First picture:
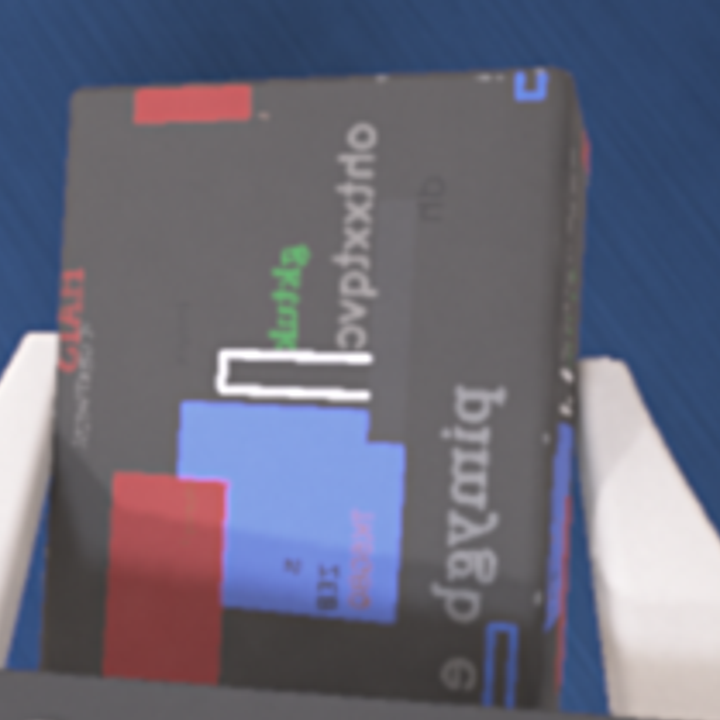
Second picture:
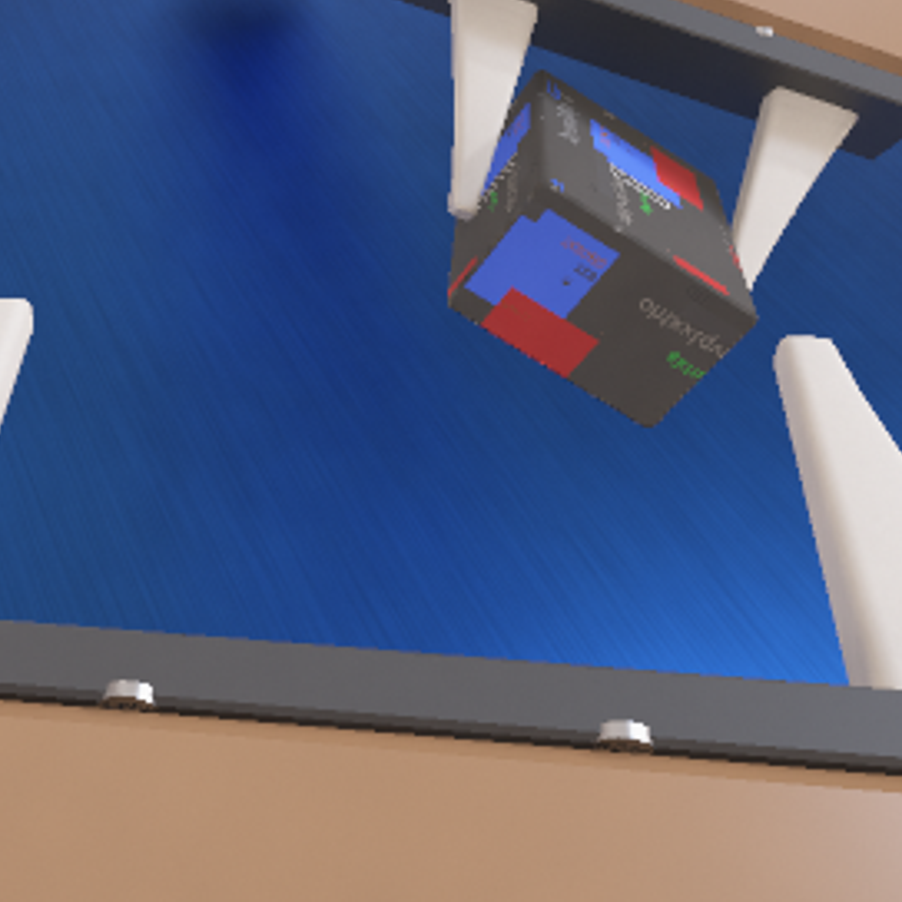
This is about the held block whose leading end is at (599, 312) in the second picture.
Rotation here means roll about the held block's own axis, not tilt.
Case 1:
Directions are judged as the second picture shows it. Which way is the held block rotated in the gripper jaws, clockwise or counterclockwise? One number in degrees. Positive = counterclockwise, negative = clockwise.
-14
